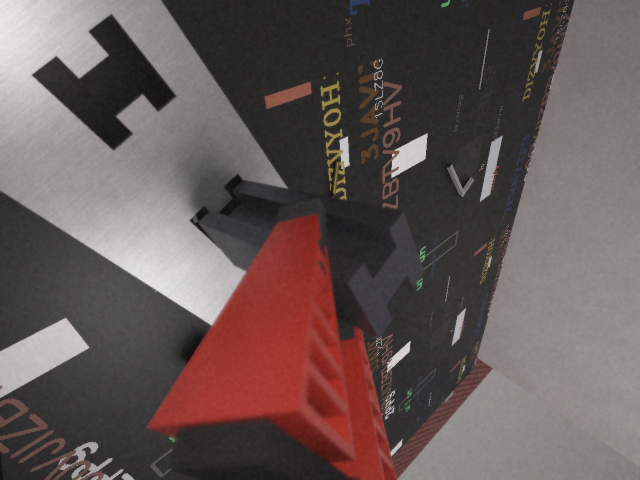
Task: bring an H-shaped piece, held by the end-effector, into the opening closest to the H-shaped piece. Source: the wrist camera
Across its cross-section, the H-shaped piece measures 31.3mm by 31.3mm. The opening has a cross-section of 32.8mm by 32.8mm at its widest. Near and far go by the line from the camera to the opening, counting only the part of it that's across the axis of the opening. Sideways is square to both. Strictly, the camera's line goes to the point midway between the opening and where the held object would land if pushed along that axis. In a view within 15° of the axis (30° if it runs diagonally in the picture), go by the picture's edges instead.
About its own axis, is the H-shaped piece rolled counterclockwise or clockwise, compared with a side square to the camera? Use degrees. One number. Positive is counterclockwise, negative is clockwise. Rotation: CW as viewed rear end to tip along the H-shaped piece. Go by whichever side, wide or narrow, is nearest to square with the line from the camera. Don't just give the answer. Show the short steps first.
Across its tip, its midline runs from [216, 245] to [259, 203]
Square to the camera, that would run from [228, 252] to [249, 194]
So it's rolled about 29° clockwise
Final answer: -29

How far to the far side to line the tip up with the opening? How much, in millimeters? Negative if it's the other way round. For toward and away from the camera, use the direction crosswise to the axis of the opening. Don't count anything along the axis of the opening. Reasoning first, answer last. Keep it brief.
Tip at [238, 223], opening at [232, 216]
Gap along the axis ≈ 6.4 mm
Pushed straight in, it lands at [232, 218]
Its miss has a component of 1.1 px to the far side
Scale that way ≈ 1.58 px/mm
Offset = 1.1 / 1.58 = 0.7 mm
Final answer: -0.7

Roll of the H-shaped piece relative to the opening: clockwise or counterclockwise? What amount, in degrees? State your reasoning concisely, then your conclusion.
Across its tip, its midline runs from [216, 245] to [259, 203]
Matched to the opening, that would run from [219, 247] to [257, 200]
So it's rolled about 7° clockwise
Final answer: Clockwise, 7 degrees

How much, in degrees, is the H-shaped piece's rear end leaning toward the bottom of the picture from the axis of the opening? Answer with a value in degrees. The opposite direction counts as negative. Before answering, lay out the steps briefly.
Tip at [238, 223]
50 mm back along its center line: [304, 246]
If it were straight, that would be at [298, 269]
The difference has a component of 21.2 px toward the top of the picture
At about 2.4 px/mm, that's 21.2 / 2.4 = 8.8 mm
Its rear end leans asin(8.8 / 50) = 10° that way, so its tip points toward the bottom of the picture
Final answer: -10
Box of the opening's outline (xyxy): [193, 175, 266, 254]
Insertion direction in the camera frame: [-0.64, -0.41, 0.64]
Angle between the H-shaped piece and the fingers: 51 degrees
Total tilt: 12 degrees
